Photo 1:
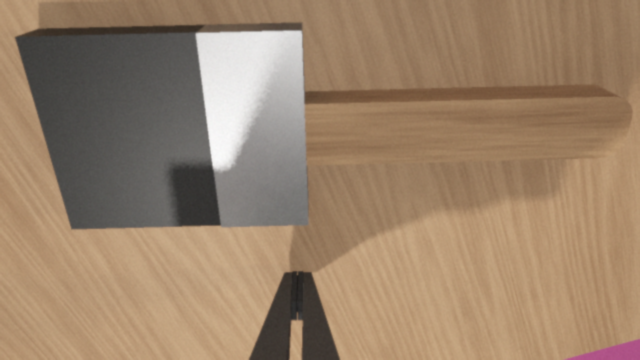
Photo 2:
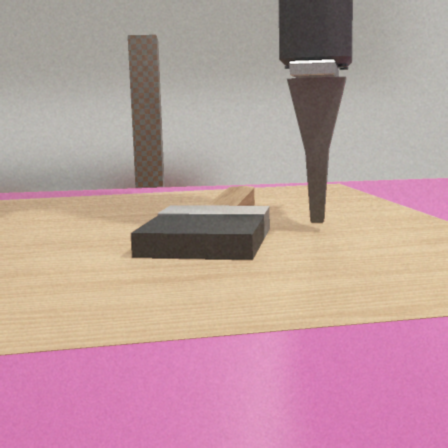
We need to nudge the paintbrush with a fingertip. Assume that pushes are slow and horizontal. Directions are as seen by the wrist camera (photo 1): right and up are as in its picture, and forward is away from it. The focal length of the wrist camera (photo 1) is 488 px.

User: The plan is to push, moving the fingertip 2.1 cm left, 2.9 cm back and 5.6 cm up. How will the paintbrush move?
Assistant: It slides, and turns clockwise by about 20° (seen from above).

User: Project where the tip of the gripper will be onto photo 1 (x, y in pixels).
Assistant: (218, 98)

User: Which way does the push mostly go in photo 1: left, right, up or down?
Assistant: up
